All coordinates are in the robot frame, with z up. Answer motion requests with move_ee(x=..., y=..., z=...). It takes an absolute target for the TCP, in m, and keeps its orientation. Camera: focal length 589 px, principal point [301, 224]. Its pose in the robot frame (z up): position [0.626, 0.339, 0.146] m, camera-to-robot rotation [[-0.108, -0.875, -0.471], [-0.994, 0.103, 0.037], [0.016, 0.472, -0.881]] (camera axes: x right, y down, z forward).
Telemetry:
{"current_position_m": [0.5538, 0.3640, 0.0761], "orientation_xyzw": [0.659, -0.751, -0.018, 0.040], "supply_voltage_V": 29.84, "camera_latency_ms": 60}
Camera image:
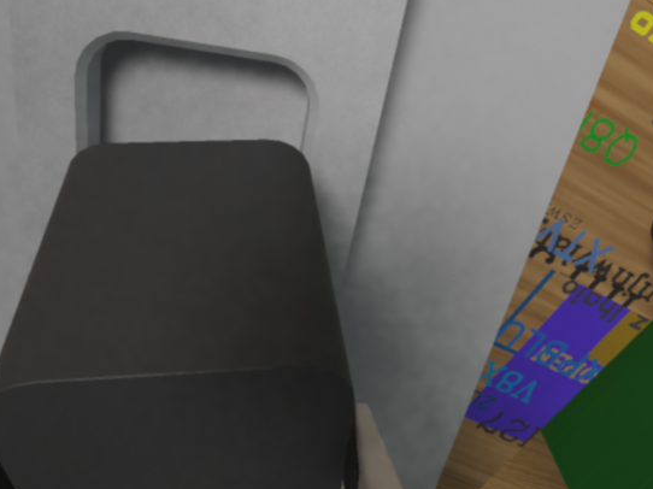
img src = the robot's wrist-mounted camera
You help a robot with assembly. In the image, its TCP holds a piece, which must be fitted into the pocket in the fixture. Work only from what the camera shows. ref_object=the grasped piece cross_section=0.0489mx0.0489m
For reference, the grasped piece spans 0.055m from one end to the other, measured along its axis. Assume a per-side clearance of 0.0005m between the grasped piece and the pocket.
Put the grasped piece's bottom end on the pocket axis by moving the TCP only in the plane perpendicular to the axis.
move_ee(x=0.5657, y=0.3648, z=0.0761)

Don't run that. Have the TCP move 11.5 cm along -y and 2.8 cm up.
move_ee(x=0.5538, y=0.2490, z=0.1041)
